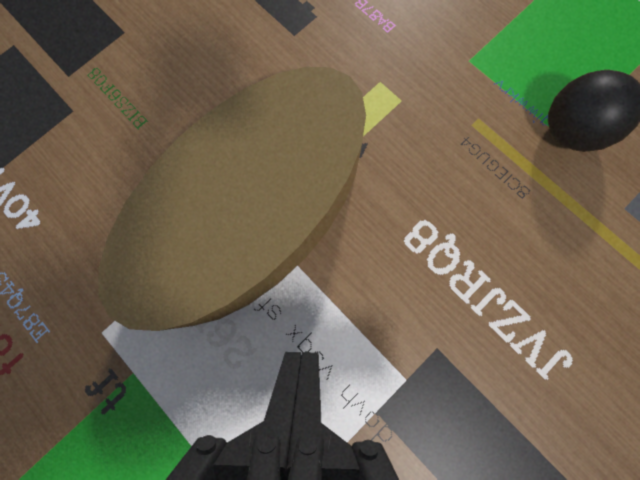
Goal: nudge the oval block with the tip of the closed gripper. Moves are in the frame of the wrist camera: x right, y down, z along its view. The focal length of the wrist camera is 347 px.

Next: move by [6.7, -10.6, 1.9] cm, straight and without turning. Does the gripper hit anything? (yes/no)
no

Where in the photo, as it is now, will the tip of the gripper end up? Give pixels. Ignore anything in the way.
[461, 105]
